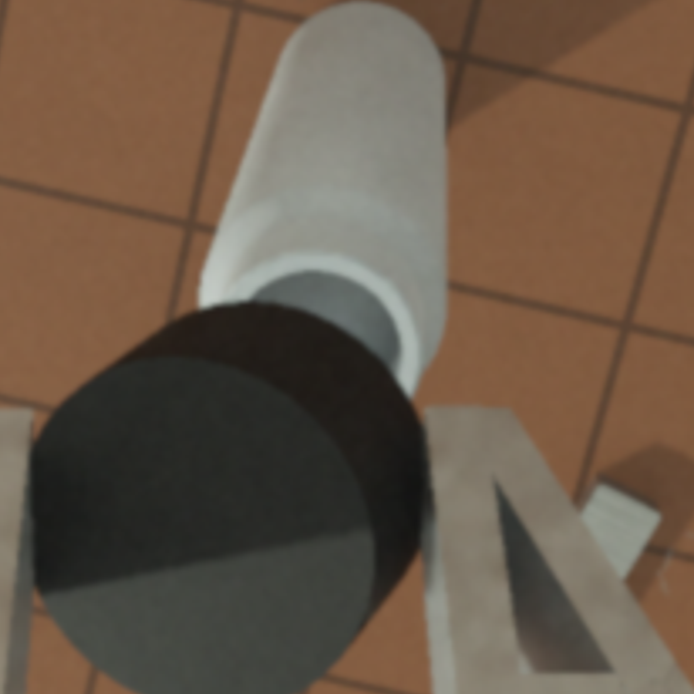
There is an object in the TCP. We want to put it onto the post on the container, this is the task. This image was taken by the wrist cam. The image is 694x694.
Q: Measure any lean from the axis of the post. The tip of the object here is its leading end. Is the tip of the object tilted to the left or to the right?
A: The tip is tilted to the right.

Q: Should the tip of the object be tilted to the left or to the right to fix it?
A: The tip should be tilted to the left.

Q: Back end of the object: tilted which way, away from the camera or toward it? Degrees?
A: Away from the camera, 3°

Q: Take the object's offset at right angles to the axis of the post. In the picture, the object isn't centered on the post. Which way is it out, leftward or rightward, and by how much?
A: Leftward, 2 mm
